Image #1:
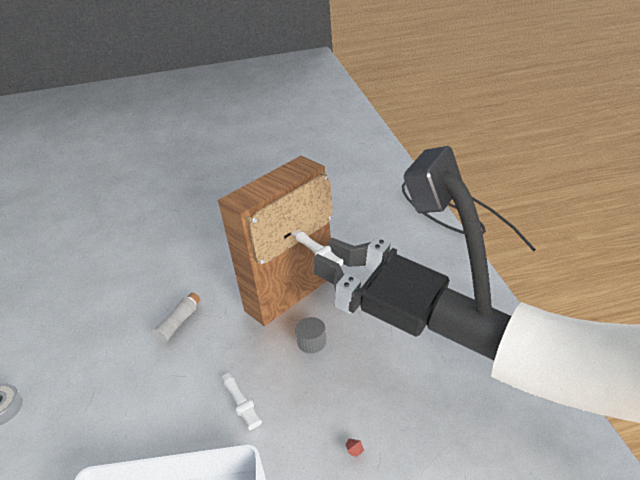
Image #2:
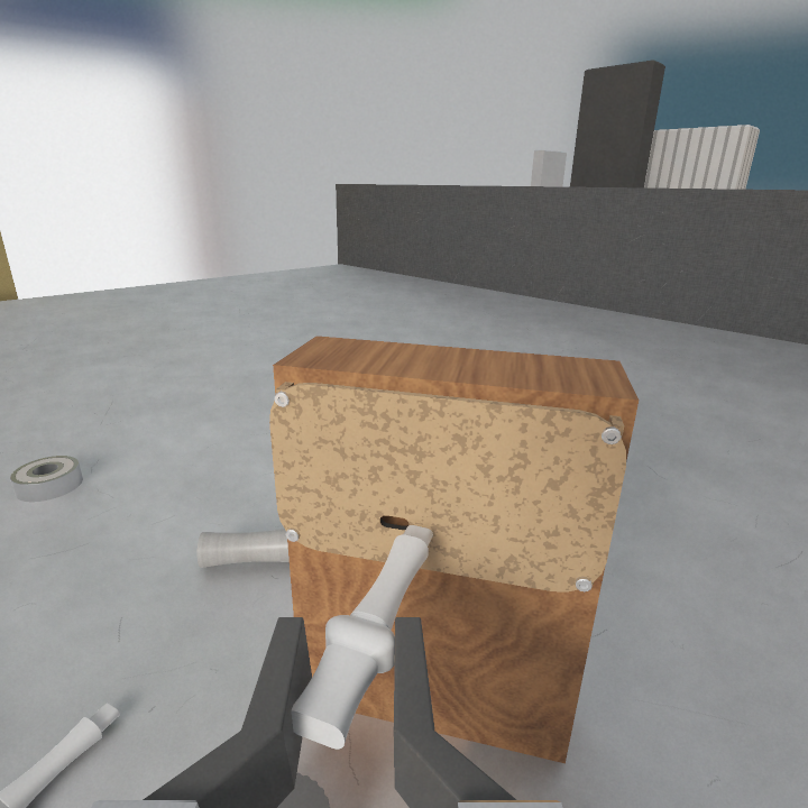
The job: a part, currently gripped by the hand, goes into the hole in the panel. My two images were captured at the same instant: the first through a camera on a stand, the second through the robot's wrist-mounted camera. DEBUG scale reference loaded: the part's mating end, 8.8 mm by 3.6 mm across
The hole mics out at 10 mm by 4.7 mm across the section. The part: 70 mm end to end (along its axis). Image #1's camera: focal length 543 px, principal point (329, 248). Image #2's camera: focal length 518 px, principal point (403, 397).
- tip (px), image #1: (295, 232)
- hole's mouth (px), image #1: (287, 235)
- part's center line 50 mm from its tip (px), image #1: (324, 254)
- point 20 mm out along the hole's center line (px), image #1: (300, 243)
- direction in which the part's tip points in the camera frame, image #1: [-0.63, -0.46, 0.63]
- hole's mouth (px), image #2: (394, 522)
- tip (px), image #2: (420, 531)
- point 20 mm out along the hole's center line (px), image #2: (377, 562)
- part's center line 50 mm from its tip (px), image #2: (355, 653)
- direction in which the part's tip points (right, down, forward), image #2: [0.34, -0.35, 0.87]
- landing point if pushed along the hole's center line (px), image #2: (421, 527)
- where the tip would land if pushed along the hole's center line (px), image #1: (293, 231)
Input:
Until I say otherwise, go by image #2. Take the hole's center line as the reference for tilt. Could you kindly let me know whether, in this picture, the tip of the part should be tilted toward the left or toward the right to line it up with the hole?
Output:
The tip should be tilted toward the left.
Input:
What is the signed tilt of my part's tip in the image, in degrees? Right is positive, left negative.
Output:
6°
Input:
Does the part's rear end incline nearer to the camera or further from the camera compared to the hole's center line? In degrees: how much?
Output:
further, 2°
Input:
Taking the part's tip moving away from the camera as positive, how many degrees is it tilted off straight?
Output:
-2°
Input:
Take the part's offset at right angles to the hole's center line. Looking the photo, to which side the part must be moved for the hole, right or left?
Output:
Left
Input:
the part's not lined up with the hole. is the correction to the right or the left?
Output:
to the left
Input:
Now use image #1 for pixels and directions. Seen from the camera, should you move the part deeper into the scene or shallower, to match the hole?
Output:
Shallower
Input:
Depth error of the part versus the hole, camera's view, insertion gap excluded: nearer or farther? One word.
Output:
farther
